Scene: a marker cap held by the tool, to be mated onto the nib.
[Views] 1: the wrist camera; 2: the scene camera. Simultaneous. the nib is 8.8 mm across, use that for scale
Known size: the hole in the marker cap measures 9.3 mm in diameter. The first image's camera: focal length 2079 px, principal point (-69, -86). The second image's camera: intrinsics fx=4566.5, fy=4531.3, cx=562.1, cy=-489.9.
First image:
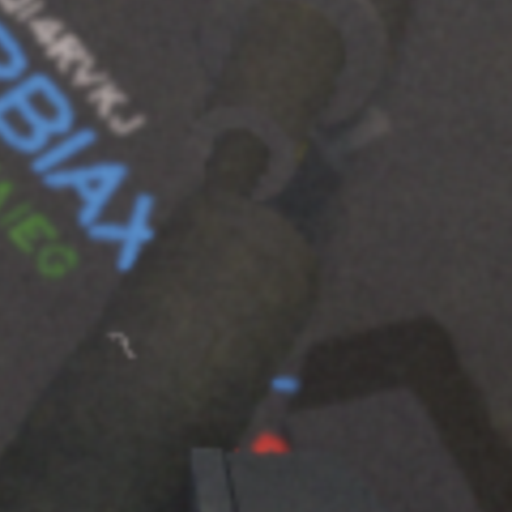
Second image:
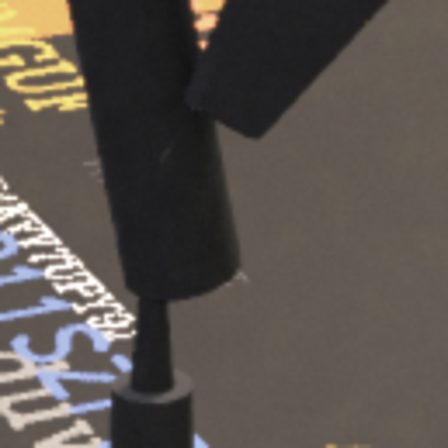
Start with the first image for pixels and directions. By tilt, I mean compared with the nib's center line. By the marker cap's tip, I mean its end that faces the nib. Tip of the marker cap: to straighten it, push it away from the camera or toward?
Away
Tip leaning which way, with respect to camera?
Toward the camera.
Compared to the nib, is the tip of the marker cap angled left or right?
Right.
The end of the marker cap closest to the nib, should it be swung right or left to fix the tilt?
It should be swung left.
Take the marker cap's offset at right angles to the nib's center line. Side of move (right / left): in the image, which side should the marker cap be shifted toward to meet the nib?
Left
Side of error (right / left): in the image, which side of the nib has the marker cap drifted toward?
Right
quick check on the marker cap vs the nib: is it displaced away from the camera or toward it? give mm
toward the camera, 1 mm
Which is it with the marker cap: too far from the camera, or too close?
Too close to the camera, 1 mm.
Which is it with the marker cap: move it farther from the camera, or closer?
Move it farther from the camera, 1 mm.
